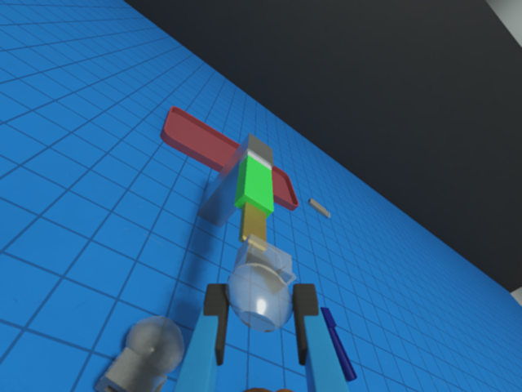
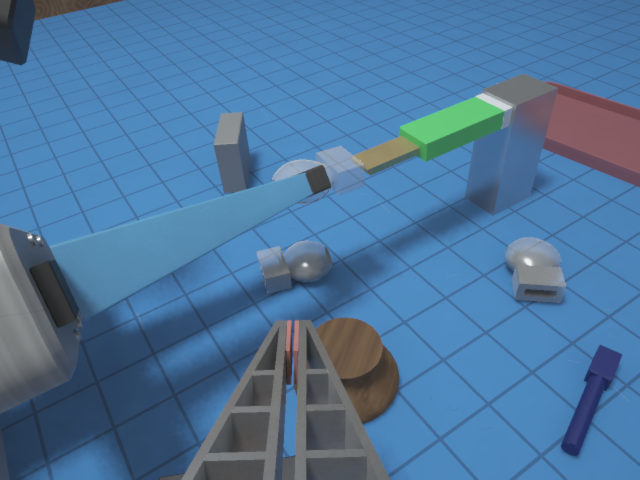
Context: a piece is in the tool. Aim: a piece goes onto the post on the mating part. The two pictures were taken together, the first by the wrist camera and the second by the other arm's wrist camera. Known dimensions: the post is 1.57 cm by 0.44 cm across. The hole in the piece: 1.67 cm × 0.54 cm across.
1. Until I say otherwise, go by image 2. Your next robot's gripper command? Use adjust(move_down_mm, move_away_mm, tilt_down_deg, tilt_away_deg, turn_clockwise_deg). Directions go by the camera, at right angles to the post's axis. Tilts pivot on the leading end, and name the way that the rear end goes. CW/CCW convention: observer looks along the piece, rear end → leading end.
adjust(1.5, 6.4, 5, -4, 6)
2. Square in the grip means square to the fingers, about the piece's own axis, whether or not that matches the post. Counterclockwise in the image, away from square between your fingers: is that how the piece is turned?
No
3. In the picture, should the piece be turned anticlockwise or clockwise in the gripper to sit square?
anticlockwise
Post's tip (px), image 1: (252, 246)
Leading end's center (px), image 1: (264, 253)
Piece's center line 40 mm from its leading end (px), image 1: (257, 317)
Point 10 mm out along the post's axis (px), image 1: (252, 259)
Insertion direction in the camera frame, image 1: [0.00, -0.53, 0.85]
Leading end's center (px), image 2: (352, 165)
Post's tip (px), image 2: (359, 166)
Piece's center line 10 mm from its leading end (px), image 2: (335, 171)
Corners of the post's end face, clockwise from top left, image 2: (352, 158), (367, 170), (367, 173), (352, 162)
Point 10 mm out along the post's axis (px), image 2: (344, 172)
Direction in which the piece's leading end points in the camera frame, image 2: [0.90, -0.31, 0.32]
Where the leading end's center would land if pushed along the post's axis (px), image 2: (364, 161)
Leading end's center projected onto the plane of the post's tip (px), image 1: (264, 243)
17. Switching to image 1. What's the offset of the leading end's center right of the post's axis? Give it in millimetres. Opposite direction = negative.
6.3
